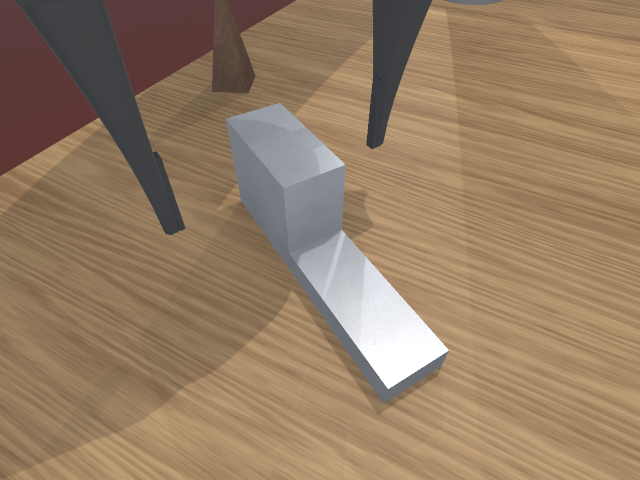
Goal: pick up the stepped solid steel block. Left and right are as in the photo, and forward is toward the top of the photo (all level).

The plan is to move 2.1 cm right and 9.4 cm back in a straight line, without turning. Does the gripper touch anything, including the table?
No.
